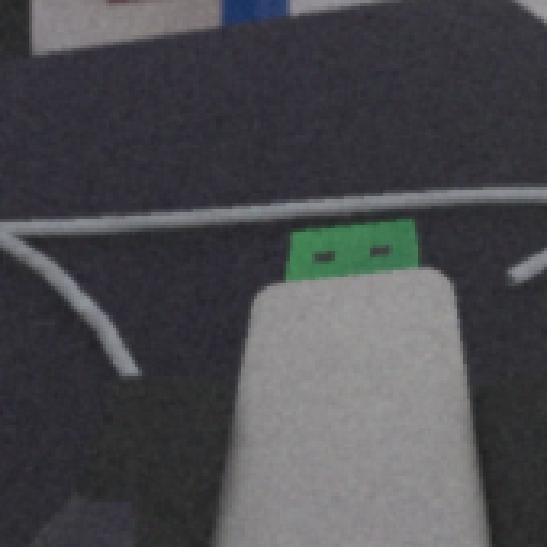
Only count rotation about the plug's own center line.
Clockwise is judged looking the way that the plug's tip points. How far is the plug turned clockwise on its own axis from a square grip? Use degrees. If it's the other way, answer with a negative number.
-7
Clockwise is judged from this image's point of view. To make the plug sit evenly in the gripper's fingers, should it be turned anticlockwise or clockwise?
Clockwise
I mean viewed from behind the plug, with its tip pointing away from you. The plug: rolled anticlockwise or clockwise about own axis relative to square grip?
Anticlockwise
